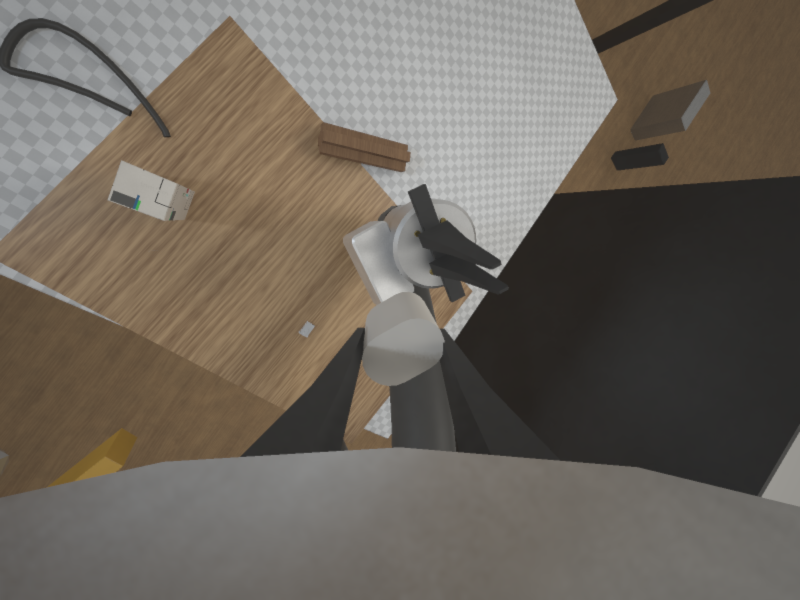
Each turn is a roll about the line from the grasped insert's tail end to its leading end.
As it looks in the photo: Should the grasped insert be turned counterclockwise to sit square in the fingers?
No
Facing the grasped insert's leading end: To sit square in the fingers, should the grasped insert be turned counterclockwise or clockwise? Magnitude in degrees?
Counterclockwise, 30 degrees
